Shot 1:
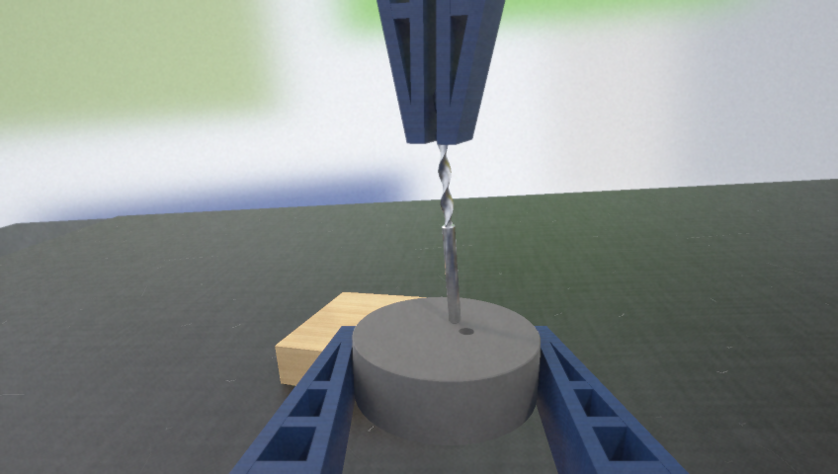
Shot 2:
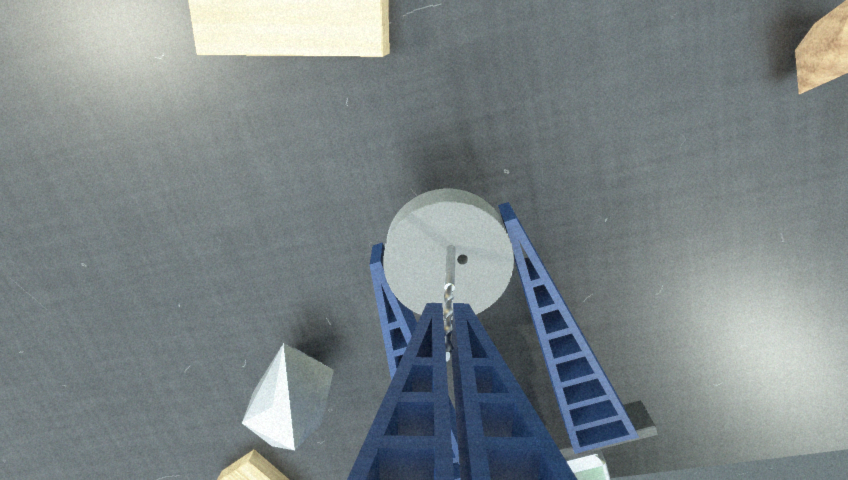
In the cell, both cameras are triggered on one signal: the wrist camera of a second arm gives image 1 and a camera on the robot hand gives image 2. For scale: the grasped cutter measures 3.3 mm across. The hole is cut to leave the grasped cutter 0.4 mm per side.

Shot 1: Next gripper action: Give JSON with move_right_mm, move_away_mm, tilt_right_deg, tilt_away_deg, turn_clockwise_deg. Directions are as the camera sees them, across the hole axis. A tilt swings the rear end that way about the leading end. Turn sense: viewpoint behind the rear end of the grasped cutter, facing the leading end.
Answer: {"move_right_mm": 3.2, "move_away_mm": -5.5, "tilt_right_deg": 4, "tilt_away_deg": 4, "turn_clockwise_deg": 0}
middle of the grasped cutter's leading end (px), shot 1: (454,321)
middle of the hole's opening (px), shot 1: (466,331)
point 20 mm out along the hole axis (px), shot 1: (468,259)
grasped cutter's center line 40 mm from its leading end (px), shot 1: (445,178)
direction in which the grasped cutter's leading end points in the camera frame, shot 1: [0.08, 0.94, 0.32]
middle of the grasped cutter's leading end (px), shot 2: (451,248)
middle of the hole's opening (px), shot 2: (462,259)
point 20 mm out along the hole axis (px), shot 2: (466,283)
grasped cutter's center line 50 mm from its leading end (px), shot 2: (448,330)
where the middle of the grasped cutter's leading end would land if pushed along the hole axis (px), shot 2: (451,248)
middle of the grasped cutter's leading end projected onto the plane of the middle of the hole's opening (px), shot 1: (454,322)
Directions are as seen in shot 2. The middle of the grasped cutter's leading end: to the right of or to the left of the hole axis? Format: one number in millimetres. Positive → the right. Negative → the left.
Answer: -3.7
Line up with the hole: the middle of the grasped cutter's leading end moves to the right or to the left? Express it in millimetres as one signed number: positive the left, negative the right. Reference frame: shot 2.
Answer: -3.7
